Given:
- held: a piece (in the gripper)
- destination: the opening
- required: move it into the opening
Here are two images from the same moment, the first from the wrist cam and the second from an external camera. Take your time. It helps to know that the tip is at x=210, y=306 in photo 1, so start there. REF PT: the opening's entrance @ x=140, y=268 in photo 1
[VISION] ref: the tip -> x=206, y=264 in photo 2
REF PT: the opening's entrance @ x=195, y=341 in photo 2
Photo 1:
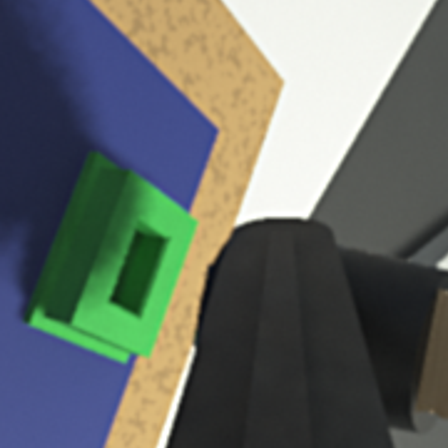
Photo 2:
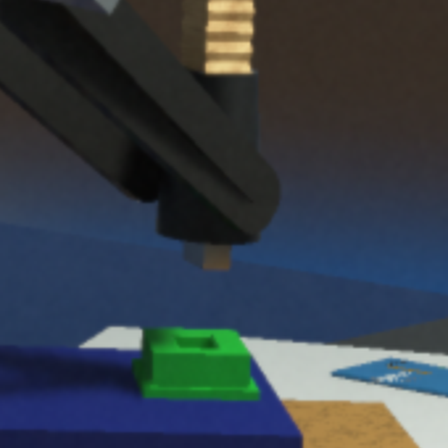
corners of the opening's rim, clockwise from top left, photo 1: x=141, y=219, x=168, y=237, x=139, y=316, x=110, y=301
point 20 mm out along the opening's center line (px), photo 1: x=223, y=283
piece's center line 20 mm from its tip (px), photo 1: x=306, y=326
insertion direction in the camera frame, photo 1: [-0.83, -0.18, 0.53]
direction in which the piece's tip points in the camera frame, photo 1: [-0.83, -0.18, 0.53]
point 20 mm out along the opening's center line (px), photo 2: x=199, y=252
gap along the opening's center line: 18 mm
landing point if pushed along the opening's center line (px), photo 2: x=202, y=344
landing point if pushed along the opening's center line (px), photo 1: x=136, y=291
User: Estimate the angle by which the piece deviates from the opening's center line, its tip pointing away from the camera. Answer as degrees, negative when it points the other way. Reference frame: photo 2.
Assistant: 0.0
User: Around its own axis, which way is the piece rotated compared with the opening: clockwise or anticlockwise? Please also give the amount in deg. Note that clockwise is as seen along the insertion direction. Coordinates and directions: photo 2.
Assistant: 12.9° anticlockwise
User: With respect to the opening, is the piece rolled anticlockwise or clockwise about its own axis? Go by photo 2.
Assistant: anticlockwise
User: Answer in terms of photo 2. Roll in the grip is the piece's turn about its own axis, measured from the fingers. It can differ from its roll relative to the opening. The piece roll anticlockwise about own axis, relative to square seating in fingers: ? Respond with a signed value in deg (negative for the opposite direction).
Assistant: -28.5
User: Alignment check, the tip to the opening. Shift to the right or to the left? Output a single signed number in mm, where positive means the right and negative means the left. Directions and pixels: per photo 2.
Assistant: -2
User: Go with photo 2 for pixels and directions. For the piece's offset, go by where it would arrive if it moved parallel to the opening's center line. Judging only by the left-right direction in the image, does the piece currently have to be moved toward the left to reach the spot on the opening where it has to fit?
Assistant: Yes
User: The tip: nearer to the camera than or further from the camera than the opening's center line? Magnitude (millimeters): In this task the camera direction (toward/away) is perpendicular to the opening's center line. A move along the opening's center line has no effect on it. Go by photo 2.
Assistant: 4 mm nearer
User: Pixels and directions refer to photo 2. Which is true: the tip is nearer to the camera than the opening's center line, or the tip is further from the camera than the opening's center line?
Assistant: nearer
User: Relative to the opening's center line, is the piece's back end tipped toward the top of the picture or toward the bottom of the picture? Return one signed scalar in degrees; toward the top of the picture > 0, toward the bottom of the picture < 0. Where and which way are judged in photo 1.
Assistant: 0.0
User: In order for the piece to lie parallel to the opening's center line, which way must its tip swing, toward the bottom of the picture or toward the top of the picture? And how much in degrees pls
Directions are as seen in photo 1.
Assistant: 0.0°
